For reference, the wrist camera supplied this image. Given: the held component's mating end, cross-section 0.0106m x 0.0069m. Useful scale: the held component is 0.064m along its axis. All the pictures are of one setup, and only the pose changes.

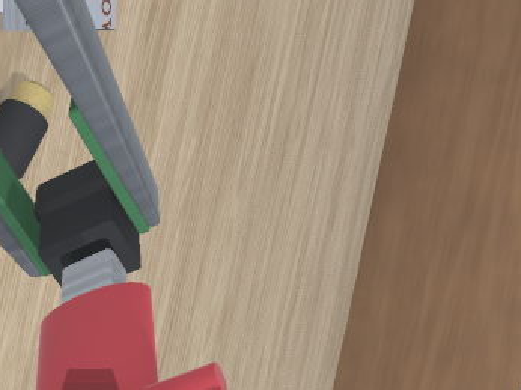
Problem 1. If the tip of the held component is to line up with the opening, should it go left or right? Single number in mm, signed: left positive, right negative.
+1
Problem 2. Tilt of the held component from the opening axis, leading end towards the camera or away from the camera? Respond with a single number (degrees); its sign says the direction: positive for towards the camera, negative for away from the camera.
0
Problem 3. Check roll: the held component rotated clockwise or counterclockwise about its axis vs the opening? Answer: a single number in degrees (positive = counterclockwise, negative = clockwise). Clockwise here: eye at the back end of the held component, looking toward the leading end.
+1
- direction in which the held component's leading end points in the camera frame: [0.01, -0.65, 0.76]

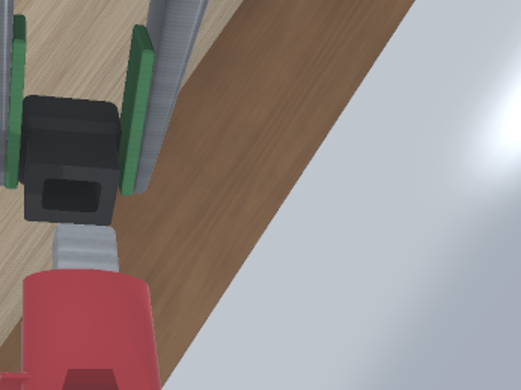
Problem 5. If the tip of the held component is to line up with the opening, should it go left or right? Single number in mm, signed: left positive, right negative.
+2
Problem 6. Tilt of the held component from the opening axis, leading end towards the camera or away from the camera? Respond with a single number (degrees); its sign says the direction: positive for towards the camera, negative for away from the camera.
+8
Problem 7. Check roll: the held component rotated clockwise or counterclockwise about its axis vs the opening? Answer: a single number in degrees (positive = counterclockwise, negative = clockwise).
-1
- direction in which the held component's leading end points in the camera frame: [-0.05, -0.78, 0.63]

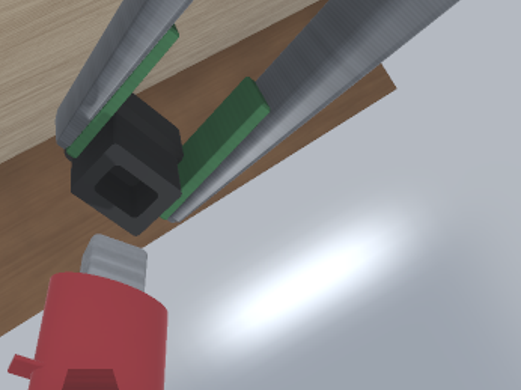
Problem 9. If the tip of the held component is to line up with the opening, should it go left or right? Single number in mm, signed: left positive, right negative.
-3
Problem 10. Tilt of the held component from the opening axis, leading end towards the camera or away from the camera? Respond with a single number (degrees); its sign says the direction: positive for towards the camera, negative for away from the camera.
+6
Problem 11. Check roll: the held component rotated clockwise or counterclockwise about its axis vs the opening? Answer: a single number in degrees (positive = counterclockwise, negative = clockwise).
+19
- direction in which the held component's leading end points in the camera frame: [0.11, -0.72, 0.69]

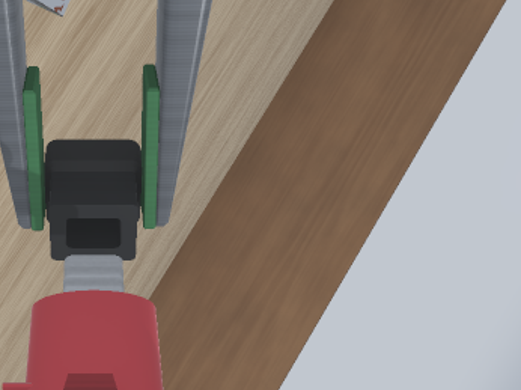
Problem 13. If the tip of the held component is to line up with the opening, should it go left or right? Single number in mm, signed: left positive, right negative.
0
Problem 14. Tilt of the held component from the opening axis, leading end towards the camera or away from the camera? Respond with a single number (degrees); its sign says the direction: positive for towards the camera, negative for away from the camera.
0
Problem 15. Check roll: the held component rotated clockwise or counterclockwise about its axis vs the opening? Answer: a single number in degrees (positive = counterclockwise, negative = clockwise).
0
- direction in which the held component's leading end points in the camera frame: [0.00, -0.65, 0.76]

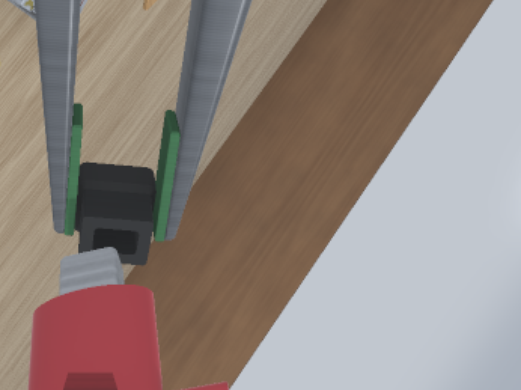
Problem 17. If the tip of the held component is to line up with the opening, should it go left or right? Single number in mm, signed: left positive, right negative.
-5
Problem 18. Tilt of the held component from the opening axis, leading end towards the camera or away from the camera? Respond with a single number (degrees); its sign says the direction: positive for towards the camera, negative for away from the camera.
+2
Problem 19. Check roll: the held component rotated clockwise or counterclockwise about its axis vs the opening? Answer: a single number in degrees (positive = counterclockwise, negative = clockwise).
+21
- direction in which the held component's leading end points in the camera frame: [-0.01, -0.67, 0.74]

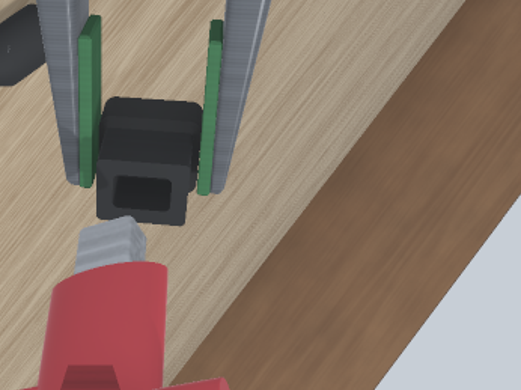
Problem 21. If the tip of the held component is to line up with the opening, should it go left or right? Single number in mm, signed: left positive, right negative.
-4
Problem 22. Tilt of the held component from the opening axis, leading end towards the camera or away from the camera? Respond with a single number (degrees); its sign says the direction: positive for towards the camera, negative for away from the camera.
+12
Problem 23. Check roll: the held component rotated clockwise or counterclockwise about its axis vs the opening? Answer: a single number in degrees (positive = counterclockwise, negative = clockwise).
+26
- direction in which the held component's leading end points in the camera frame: [0.09, -0.79, 0.60]

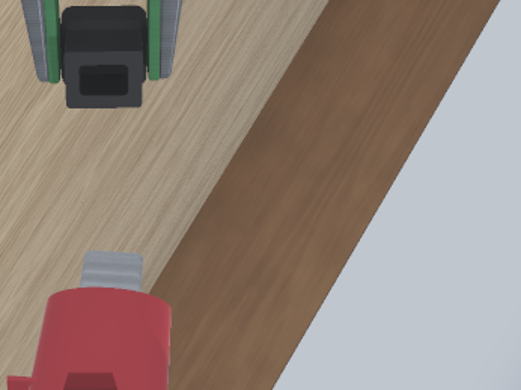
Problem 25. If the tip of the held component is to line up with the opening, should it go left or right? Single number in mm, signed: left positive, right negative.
+2
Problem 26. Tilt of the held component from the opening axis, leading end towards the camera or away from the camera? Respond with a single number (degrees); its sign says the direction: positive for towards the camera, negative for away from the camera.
+1
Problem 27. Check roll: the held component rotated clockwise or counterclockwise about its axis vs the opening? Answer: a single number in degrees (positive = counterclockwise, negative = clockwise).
-1
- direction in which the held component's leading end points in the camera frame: [0.10, -0.66, 0.74]

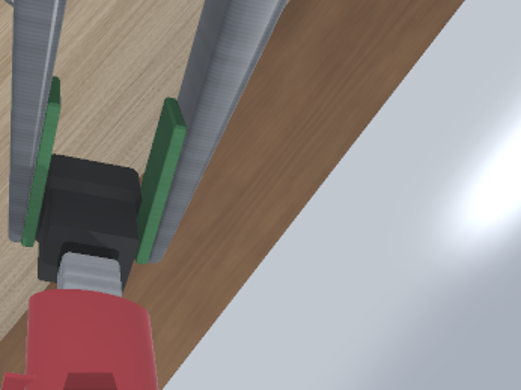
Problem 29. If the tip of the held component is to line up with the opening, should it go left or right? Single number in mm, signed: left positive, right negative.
0
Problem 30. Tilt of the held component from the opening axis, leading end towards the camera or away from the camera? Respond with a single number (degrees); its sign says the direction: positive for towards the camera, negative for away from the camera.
0
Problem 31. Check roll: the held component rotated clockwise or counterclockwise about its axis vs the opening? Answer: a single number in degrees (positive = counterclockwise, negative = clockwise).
0
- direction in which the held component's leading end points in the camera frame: [-0.03, -0.65, 0.76]
